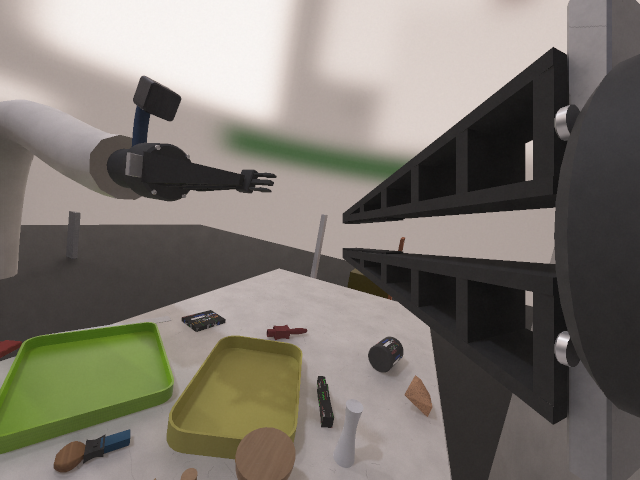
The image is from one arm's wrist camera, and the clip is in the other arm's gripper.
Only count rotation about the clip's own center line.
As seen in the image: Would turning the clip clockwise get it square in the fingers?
No
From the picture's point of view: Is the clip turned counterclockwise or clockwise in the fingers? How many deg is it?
16° clockwise
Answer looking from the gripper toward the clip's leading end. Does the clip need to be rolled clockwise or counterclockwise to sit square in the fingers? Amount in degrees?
16° clockwise
